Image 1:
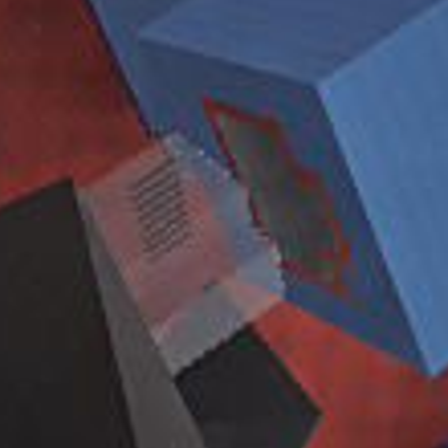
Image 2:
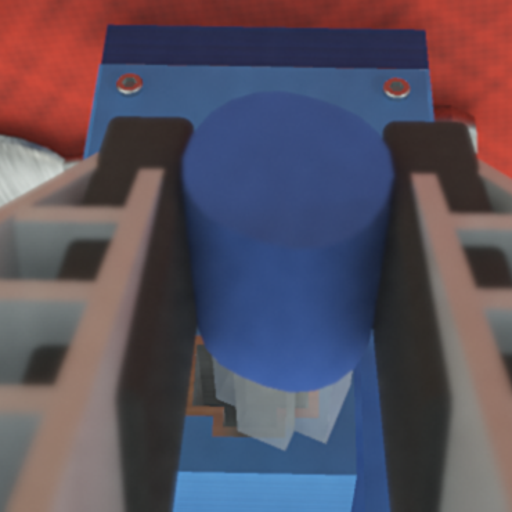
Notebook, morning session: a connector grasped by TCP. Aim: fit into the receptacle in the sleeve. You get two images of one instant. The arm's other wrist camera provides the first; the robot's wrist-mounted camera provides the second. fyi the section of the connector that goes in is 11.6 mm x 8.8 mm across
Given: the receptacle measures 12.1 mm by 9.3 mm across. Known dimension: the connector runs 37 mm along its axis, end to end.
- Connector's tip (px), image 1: [223, 220]
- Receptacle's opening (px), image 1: [274, 196]
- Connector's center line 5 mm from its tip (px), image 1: [158, 265]
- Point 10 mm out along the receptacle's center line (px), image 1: [152, 280]
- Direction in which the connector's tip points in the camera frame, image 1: [0.83, -0.55, 0.12]
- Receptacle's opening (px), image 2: [251, 375]
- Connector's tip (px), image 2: [283, 392]
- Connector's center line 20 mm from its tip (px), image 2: [285, 289]
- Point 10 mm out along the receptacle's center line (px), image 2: [250, 330]
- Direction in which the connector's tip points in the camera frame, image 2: [0.00, 0.62, 0.78]
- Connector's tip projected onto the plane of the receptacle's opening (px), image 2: [283, 417]
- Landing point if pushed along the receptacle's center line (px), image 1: [297, 169]
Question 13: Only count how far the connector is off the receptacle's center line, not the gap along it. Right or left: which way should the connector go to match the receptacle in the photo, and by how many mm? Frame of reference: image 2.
Left, 3.3 mm
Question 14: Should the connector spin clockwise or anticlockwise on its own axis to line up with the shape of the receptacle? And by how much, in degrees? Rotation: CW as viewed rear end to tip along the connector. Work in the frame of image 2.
22° anticlockwise
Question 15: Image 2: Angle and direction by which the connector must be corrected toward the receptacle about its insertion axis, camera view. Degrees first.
22° counterclockwise
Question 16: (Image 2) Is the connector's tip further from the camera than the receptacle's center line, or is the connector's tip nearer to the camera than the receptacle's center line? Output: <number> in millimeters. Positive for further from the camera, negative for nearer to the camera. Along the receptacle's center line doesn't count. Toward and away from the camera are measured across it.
-4.7
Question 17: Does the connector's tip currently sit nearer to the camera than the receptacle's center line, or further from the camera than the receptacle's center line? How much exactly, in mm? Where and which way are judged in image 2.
4.7 mm nearer
